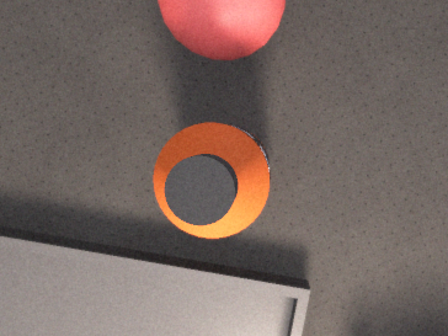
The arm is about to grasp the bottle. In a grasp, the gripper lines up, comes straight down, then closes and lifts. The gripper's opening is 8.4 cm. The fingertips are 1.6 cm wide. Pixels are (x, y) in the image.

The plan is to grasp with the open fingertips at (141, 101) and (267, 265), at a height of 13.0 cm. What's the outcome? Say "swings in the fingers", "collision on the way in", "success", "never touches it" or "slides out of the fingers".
success
